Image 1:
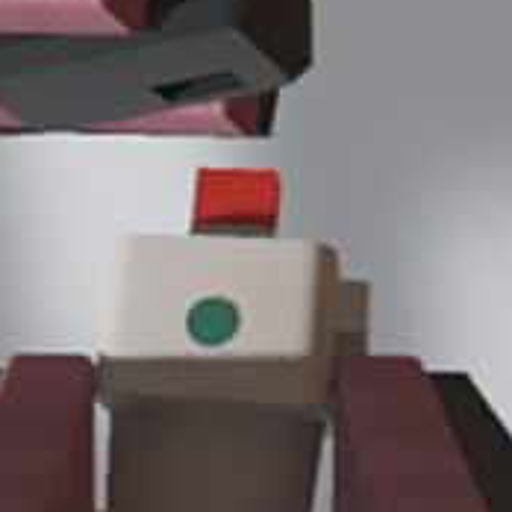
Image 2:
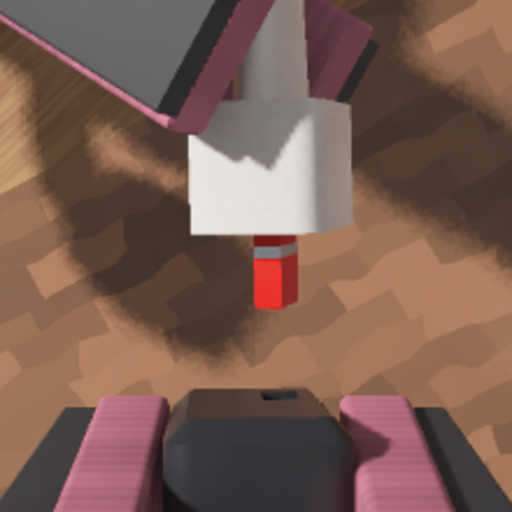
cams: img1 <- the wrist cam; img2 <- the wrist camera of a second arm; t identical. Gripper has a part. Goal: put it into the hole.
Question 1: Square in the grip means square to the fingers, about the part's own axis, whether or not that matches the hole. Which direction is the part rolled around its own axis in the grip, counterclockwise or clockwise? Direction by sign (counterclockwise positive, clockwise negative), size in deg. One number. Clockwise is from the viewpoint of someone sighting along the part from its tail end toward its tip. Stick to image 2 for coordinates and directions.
8

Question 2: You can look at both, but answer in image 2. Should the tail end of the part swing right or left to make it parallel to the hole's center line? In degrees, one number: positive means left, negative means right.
-1

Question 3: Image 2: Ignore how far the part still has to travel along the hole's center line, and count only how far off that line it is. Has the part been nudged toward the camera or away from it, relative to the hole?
Away from it

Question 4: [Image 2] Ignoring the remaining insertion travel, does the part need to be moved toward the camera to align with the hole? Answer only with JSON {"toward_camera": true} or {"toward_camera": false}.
{"toward_camera": true}

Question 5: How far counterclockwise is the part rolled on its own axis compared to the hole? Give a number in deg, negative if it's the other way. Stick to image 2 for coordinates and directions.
-18

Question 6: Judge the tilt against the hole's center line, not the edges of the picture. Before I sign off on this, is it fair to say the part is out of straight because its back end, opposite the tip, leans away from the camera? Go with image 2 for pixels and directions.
No

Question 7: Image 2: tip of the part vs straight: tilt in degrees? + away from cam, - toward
+5°
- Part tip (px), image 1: [239, 173]
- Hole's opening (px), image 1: [198, 87]
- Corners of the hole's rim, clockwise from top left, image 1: [148, 87], [230, 70], [248, 87], [168, 103]
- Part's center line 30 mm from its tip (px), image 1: [208, 497]
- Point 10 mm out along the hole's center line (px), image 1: [197, 182]
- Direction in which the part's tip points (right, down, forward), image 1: [0.10, -0.92, 0.39]
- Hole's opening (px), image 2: [280, 395]
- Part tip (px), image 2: [277, 305]
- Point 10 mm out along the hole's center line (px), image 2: [279, 304]
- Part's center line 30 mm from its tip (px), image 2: [271, 43]
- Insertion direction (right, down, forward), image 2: [0.01, 1.00, -0.07]
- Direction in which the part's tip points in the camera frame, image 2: [0.02, 1.00, 0.03]
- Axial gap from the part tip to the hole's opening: 10 mm
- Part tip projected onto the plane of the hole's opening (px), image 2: [278, 391]
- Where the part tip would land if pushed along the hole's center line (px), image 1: [239, 79]

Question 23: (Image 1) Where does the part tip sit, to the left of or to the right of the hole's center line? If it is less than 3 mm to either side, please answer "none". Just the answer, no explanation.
Right
